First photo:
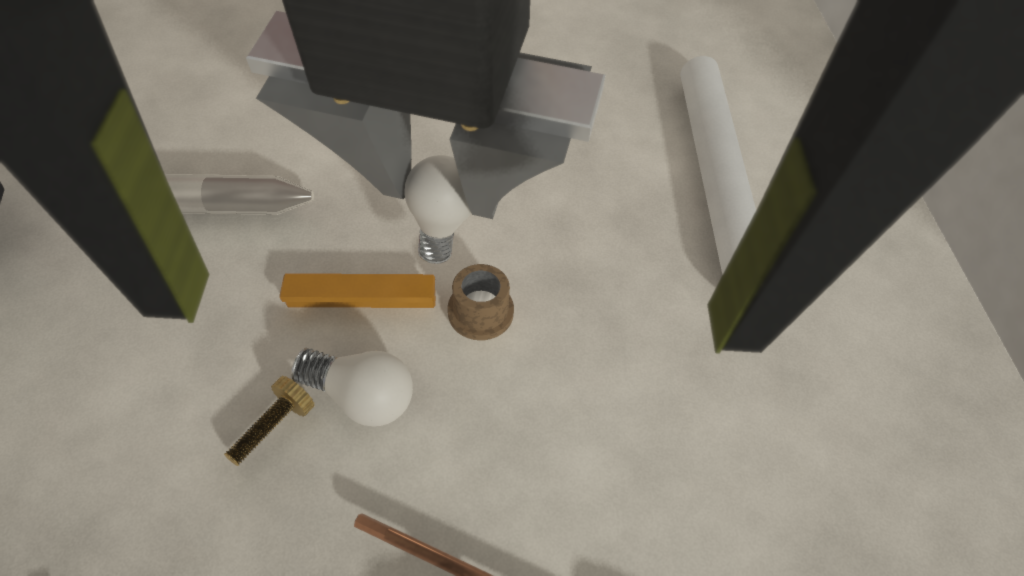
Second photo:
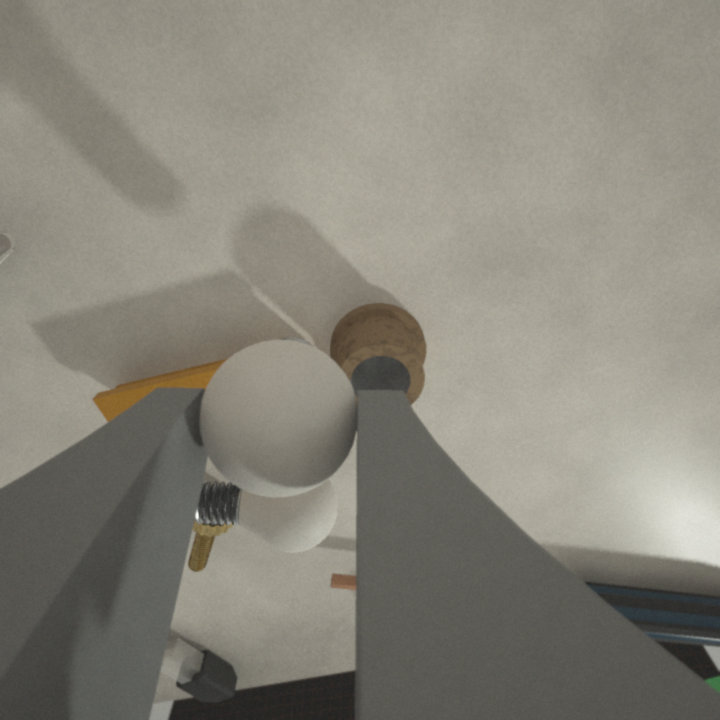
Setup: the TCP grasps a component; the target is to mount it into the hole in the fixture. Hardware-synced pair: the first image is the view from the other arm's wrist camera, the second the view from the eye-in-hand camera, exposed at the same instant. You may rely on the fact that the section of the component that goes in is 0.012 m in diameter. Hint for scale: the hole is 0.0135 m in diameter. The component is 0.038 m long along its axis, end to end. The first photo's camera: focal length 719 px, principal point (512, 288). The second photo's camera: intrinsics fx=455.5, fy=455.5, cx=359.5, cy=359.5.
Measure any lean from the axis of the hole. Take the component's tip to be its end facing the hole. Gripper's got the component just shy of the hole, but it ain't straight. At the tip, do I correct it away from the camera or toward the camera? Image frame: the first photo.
Away

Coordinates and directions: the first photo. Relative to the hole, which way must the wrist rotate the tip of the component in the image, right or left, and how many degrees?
Right, 8 degrees

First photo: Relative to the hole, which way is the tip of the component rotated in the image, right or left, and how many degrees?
Left, 8 degrees

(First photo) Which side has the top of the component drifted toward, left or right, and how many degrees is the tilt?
Right, 8°

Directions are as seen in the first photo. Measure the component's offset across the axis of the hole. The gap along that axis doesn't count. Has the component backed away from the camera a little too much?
Yes

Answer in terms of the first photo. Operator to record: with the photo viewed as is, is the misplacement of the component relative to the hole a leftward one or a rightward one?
Leftward

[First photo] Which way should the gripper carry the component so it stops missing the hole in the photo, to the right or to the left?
It should carry it to the right.

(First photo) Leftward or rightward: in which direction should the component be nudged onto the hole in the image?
Rightward
